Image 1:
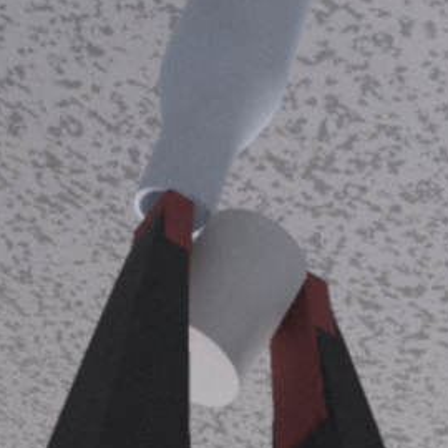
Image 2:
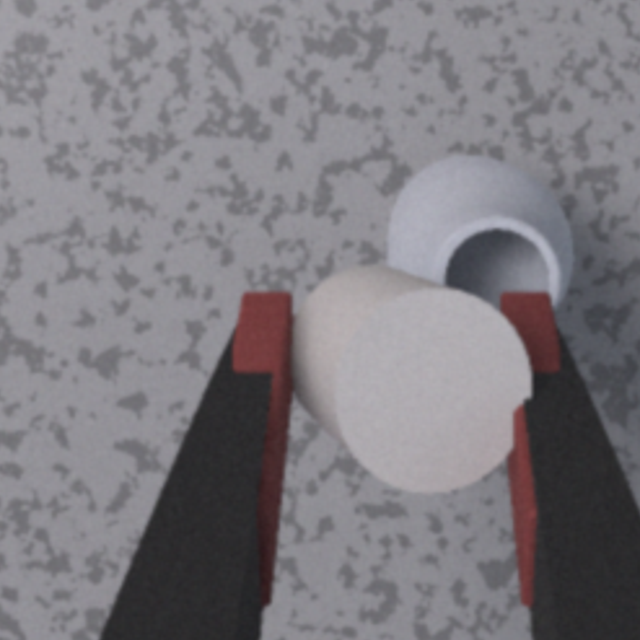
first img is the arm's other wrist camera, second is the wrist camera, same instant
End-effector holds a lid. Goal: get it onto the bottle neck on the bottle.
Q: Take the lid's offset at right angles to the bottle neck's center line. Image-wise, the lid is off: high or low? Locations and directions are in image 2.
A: Low
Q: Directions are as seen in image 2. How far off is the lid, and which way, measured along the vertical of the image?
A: 8 mm toward the bottom
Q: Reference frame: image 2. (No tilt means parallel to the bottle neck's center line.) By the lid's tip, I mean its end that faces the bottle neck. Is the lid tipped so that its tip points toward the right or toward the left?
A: Its tip points toward the left.
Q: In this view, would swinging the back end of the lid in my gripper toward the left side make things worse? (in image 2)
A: No
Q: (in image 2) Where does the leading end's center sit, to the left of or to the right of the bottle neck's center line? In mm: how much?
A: left, 16 mm
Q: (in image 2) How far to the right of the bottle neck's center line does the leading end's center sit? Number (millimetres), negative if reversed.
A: -16
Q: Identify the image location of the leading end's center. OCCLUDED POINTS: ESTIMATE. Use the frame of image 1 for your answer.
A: (256, 251)
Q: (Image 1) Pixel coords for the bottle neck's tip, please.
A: (171, 212)
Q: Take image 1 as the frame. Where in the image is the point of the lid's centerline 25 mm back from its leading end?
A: (193, 345)
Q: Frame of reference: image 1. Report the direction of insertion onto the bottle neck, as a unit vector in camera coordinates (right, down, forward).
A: [0.25, -0.72, 0.65]
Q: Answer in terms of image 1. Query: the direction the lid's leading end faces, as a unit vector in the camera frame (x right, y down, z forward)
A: [0.45, -0.57, 0.68]
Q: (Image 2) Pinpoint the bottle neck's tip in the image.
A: (497, 281)
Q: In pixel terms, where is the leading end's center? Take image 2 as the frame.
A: (371, 352)
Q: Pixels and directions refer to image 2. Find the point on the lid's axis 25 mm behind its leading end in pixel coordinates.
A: (424, 384)
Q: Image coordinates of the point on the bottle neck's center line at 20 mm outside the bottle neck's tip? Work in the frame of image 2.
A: (508, 300)
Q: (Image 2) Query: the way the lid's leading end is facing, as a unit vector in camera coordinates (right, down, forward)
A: [-0.25, 0.00, 0.97]
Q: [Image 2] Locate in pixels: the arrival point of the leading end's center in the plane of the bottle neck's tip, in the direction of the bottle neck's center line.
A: (371, 347)
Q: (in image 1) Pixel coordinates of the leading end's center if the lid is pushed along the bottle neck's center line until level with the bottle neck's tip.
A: (260, 235)
